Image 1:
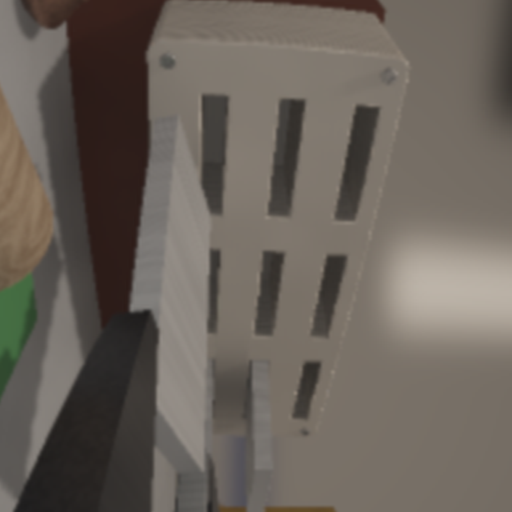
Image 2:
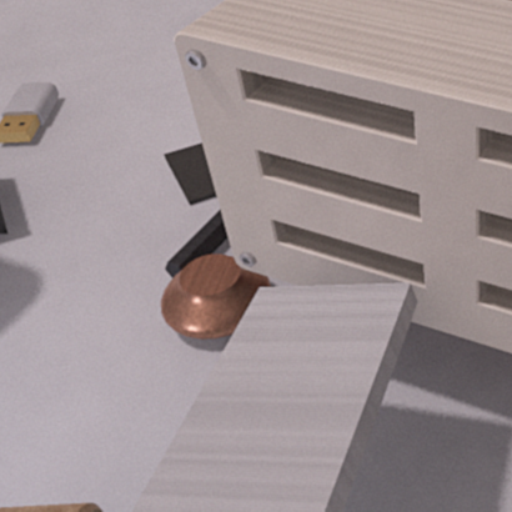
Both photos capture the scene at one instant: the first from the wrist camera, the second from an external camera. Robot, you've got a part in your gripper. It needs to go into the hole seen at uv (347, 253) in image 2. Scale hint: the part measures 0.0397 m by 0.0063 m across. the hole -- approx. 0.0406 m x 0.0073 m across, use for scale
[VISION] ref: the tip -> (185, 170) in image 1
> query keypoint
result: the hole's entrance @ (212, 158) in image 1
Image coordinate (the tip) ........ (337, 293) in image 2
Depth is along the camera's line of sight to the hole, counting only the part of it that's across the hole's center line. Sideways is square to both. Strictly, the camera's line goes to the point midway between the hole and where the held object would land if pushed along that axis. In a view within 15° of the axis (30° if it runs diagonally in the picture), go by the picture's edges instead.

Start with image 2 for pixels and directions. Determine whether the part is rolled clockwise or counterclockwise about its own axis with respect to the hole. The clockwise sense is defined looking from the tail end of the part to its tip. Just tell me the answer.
counterclockwise
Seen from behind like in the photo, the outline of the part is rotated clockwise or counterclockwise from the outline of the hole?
counterclockwise
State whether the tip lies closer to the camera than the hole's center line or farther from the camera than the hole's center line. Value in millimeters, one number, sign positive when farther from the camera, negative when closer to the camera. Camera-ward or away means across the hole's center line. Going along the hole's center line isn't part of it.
+6
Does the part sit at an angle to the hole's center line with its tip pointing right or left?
left
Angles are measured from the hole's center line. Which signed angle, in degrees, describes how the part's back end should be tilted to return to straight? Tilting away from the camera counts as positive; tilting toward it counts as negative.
+6.0°
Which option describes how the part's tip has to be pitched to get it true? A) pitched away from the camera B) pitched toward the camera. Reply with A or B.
B
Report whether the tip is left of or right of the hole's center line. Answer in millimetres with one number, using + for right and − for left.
+4
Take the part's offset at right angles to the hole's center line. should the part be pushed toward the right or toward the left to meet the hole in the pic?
toward the left
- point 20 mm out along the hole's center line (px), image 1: (210, 197)
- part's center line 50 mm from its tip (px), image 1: (174, 319)
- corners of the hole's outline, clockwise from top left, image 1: (201, 95), (228, 96), (222, 215), (198, 214)
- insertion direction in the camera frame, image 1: [0.00, -0.75, 0.66]
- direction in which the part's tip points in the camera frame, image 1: [0.00, -0.86, 0.51]
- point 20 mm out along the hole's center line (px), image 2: (302, 310)
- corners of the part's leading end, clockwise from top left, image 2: (259, 286), (410, 282), (418, 301), (269, 304)
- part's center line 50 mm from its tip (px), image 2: (252, 476)
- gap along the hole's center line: 7 mm
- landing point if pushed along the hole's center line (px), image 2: (351, 276)
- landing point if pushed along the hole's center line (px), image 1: (186, 158)
